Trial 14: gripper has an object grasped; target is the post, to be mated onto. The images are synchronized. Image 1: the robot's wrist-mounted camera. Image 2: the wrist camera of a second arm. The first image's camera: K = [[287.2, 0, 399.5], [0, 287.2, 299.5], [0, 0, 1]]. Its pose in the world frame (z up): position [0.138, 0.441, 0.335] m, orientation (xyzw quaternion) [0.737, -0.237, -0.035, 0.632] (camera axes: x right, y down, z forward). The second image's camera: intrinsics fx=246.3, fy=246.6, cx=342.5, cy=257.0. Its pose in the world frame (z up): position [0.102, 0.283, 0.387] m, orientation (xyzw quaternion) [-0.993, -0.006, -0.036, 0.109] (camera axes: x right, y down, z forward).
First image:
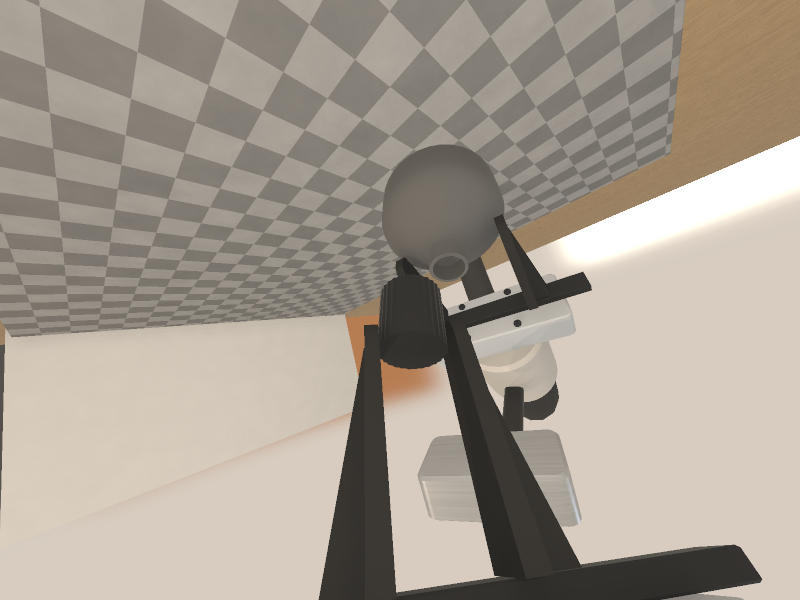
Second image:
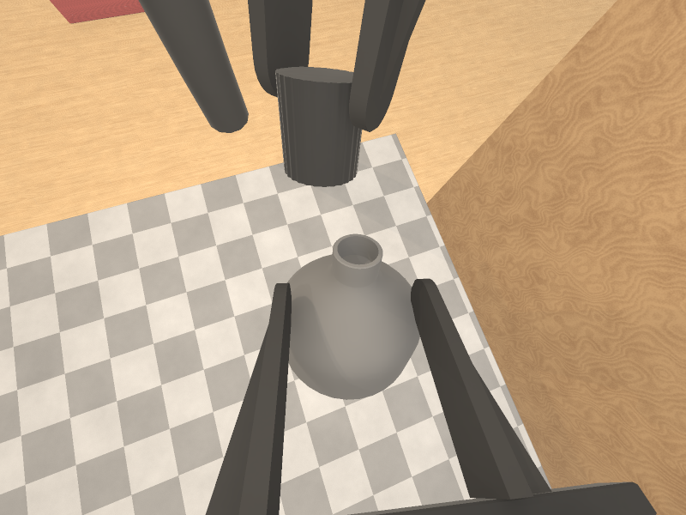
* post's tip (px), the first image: [448, 268]
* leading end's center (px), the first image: [410, 296]
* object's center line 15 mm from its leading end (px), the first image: [411, 325]
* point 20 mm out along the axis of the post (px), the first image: [453, 299]
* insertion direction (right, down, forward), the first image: [0.01, -0.75, 0.66]
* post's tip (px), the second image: [357, 249]
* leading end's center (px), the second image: [321, 169]
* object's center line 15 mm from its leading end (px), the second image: [321, 121]
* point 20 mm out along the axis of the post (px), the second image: [364, 203]
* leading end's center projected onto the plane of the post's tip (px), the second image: [321, 225]
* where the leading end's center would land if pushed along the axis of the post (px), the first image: [409, 258]
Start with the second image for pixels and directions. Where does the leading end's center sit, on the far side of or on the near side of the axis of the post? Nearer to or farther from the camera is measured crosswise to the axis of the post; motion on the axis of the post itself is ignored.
far side
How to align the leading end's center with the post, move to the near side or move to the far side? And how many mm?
13.5 mm to the near side
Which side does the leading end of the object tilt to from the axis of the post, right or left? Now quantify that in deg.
1 deg left
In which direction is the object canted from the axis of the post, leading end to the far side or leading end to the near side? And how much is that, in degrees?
1 deg to the near side
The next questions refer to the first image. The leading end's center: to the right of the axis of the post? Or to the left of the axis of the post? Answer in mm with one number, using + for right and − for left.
-18.0
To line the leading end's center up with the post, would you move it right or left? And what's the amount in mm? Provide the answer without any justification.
18.0 mm right
